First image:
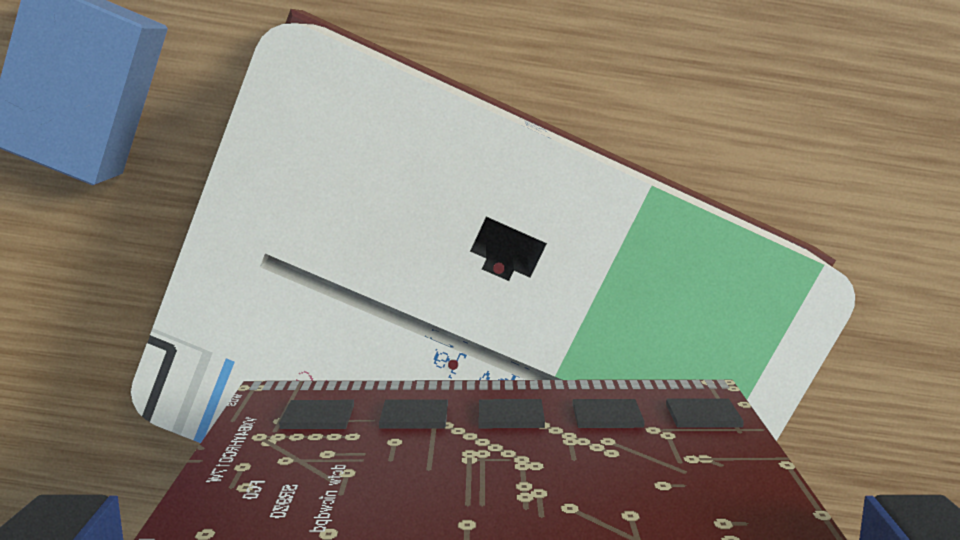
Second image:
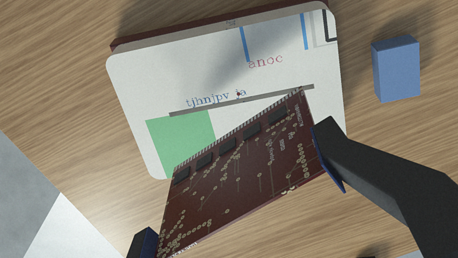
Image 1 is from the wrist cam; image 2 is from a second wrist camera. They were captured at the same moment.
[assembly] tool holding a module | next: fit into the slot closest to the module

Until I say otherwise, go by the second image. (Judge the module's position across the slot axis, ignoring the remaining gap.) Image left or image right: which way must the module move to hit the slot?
Image right
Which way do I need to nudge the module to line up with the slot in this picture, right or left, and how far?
Right, 2.8 mm
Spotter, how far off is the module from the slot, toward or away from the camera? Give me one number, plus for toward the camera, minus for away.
-4.4 mm
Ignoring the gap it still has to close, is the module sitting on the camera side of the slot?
No
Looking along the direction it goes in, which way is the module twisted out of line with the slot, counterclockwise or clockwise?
It's twisted 24° counterclockwise out of line.
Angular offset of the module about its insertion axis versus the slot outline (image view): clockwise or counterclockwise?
counterclockwise
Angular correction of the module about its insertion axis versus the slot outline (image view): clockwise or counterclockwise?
clockwise
